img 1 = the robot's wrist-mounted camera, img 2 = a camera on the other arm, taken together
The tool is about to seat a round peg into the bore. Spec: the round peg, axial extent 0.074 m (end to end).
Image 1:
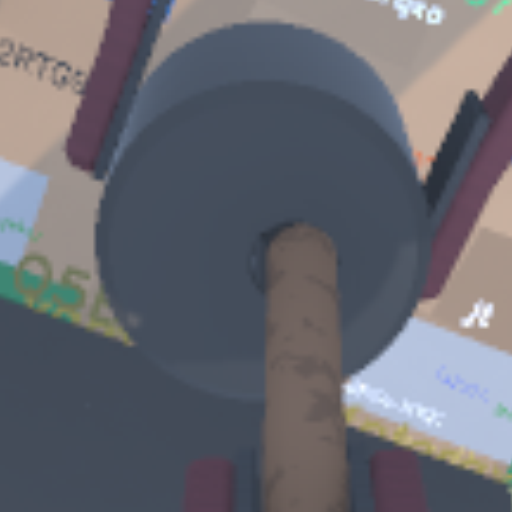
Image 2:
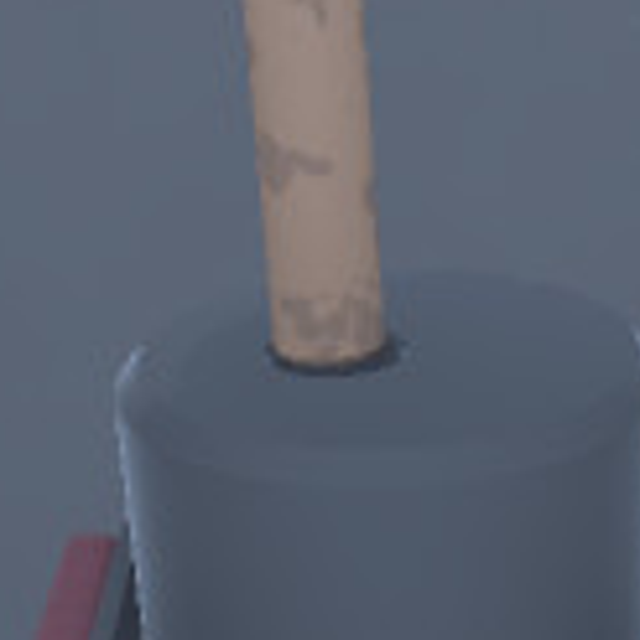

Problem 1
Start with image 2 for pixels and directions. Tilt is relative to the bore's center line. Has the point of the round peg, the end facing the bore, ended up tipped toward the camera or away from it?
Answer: Toward the camera

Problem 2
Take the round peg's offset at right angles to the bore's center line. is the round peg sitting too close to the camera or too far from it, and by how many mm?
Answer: too close to the camera, 2 mm

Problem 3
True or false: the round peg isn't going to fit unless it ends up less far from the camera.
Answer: False
